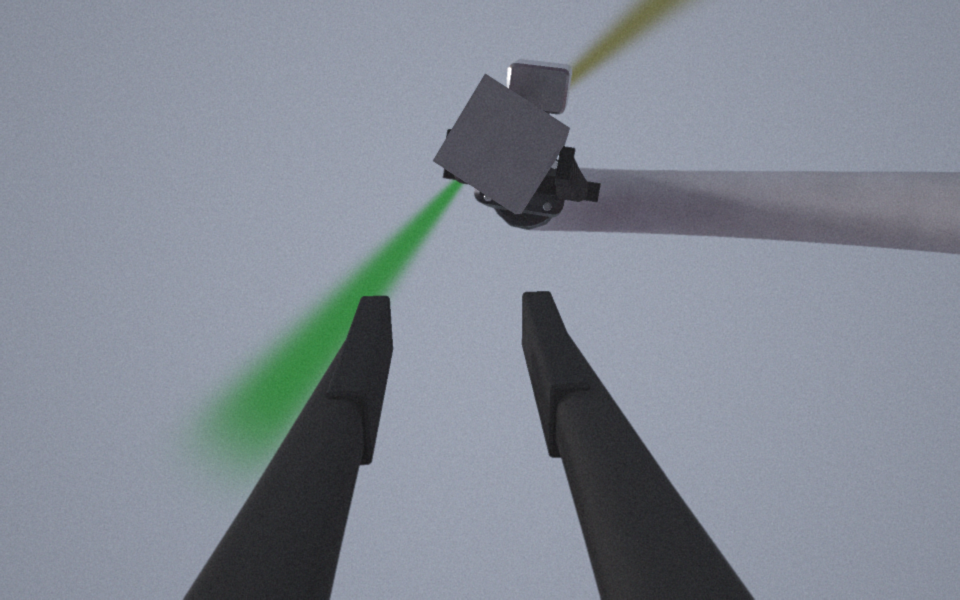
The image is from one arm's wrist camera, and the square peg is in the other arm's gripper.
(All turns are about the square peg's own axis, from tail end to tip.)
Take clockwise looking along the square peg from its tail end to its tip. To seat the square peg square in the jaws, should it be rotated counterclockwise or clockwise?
clockwise
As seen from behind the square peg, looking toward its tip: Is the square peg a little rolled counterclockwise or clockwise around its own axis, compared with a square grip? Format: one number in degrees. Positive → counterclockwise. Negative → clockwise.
23
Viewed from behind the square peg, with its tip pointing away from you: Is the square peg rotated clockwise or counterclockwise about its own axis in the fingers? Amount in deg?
23 degrees counterclockwise
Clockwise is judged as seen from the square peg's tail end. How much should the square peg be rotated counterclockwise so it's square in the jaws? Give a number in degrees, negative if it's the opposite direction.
-23
